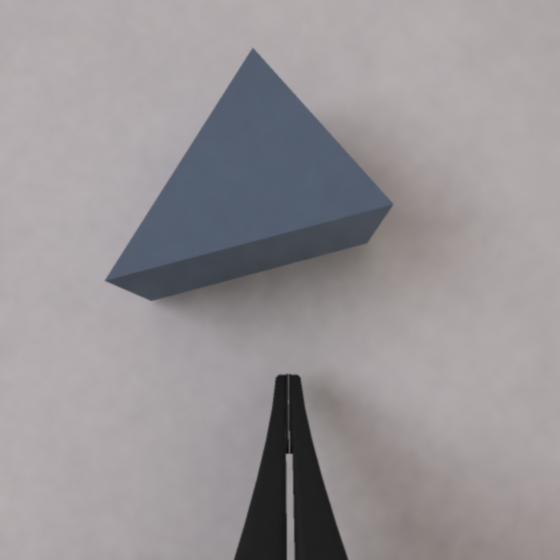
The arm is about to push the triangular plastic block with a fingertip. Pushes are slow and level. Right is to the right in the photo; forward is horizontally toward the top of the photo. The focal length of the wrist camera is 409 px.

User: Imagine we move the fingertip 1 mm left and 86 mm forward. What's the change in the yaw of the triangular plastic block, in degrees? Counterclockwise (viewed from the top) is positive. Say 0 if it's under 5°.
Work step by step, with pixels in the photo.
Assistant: The push goes from (288, 377) to (284, 156).
In the photo, it goes mostly up.
The center of mass is at (256, 199). Projected to the push's height, it's at (258, 210).
The push's line passes right of the center of mass.
Pushing up, right of the center of mass, turns it counterclockwise.
Answer: 40

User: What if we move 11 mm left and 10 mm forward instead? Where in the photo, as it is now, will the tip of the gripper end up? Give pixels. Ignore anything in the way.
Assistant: (258, 348)

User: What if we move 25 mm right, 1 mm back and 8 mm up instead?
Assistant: (360, 382)

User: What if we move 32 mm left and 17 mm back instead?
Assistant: (196, 428)
